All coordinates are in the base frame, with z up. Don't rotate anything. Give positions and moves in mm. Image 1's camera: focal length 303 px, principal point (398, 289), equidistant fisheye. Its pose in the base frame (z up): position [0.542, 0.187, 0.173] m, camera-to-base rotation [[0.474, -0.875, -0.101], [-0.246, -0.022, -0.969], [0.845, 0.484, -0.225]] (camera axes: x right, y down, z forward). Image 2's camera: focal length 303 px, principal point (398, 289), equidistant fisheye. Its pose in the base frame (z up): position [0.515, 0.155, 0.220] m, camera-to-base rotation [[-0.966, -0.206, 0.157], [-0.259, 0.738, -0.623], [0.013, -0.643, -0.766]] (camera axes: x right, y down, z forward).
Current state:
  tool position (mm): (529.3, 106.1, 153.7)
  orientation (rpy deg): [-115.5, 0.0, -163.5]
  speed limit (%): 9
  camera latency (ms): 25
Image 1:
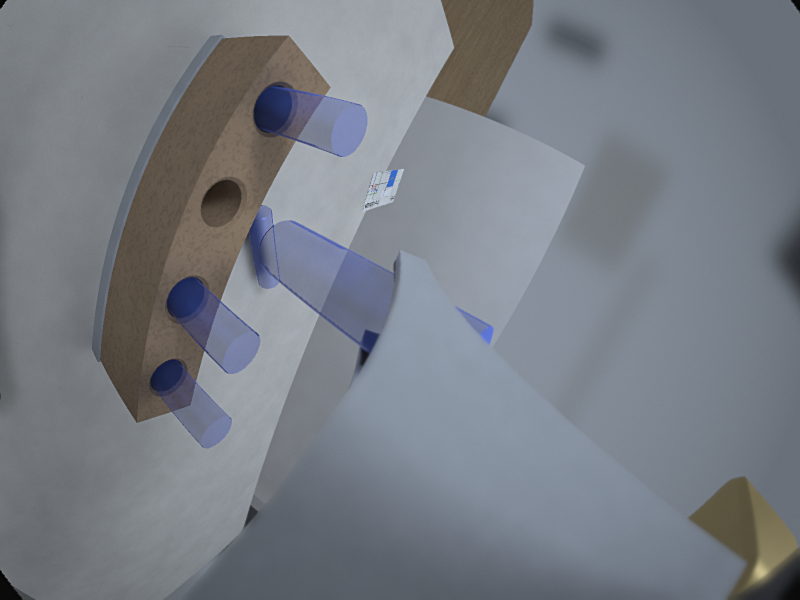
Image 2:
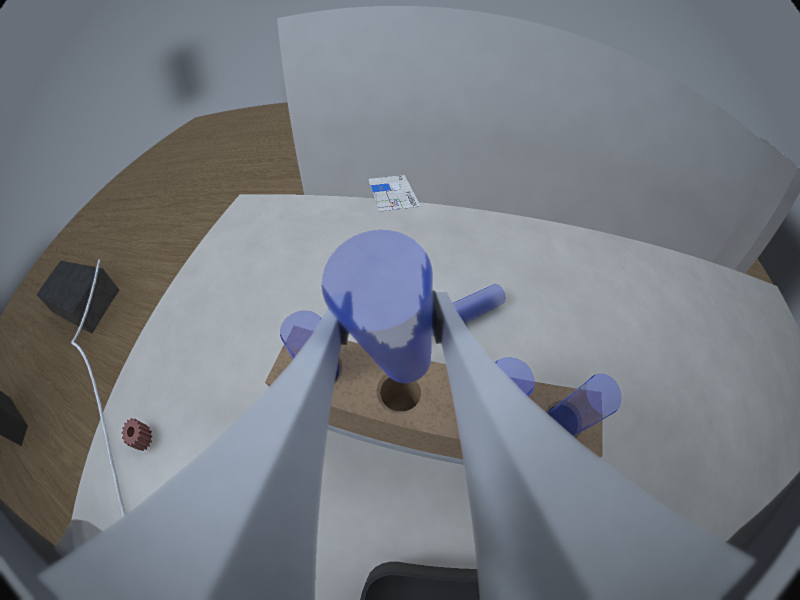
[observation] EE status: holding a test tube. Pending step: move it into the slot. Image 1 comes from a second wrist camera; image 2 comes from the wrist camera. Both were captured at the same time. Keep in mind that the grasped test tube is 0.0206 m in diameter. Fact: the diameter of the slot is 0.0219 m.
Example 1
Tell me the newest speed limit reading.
9%
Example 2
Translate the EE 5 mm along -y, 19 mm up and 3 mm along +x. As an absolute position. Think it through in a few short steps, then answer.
Now at (529.3, 106.1, 153.7)
Move by (3.0, -5.0, 19.0)
x: 529.3 + 3.0 = 532.3
y: 106.1 - 5.0 = 101.1
z: 153.7 + 19.0 = 172.7
So: (532.3, 101.1, 172.7)
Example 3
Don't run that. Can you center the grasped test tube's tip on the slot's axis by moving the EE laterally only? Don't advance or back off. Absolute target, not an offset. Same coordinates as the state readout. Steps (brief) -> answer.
Now at (529.3, 106.1, 153.7)
Move by (1.6, -0.4, 0.0)
x: 529.3 + 1.6 = 530.9
y: 106.1 - 0.4 = 105.7
z: 153.7 + 0.0 = 153.7
So: (530.9, 105.7, 153.7)
